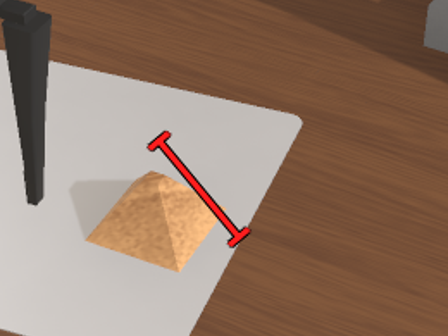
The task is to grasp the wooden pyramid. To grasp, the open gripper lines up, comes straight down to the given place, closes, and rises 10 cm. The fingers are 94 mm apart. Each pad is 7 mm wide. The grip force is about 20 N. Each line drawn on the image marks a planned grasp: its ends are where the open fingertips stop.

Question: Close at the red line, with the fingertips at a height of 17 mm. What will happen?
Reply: A finger catches its edge, and pushes it aside.
